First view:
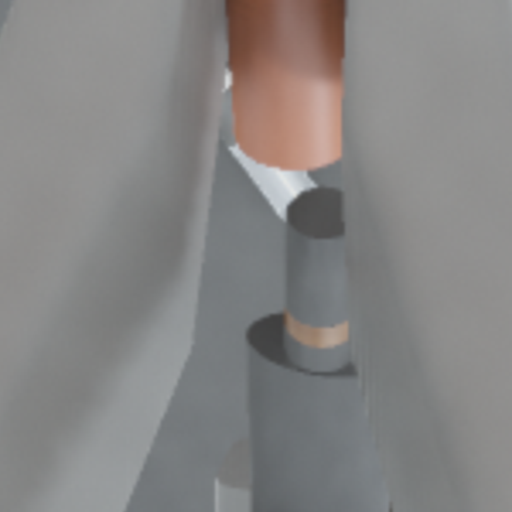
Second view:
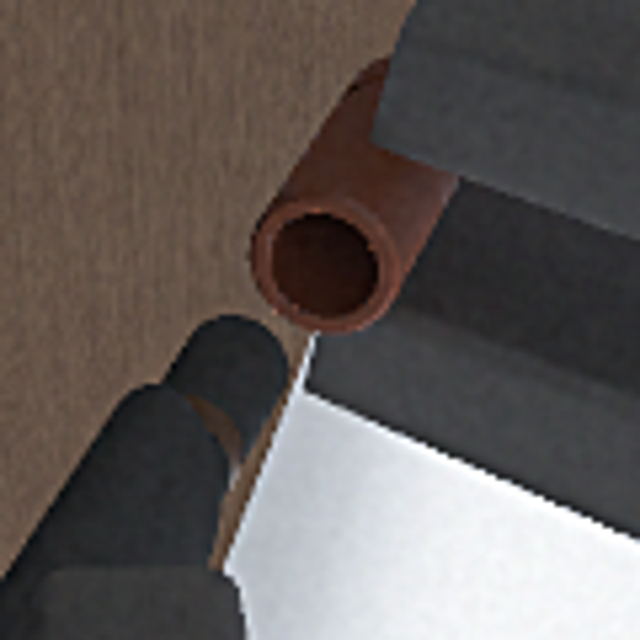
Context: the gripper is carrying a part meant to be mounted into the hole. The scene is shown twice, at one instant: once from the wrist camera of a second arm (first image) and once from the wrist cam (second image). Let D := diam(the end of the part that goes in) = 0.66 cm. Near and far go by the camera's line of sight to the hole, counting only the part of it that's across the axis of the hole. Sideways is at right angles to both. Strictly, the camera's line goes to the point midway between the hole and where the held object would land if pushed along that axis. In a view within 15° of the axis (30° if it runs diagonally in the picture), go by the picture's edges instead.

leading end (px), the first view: (323, 212)
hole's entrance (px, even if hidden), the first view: (296, 131)
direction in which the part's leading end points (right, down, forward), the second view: [0.31, -0.58, 0.75]

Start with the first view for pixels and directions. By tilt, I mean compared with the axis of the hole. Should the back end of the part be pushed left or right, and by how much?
Right, 1.7°

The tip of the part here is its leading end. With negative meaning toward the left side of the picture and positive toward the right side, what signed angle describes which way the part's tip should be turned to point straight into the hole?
-1.7°
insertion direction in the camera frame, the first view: [0.01, -0.80, -0.59]
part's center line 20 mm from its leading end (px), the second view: (137, 528)
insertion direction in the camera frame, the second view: [0.33, -0.60, 0.73]
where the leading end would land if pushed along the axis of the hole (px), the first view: (320, 116)
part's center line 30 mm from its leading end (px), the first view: (320, 443)
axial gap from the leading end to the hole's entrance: 10.7 mm
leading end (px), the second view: (238, 362)
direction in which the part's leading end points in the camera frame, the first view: [0.04, -0.81, -0.58]

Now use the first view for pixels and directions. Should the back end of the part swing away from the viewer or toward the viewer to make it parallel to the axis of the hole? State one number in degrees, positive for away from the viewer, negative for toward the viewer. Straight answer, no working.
0.8
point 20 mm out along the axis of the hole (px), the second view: (226, 422)
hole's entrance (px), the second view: (322, 266)
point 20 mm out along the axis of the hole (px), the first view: (303, 303)
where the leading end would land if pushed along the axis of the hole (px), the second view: (288, 282)

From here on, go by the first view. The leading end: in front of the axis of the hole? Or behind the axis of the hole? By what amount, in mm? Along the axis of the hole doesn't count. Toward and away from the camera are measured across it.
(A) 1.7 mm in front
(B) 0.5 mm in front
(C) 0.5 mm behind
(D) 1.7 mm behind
D

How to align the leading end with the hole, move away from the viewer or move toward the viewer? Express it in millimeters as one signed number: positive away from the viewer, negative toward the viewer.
-1.7
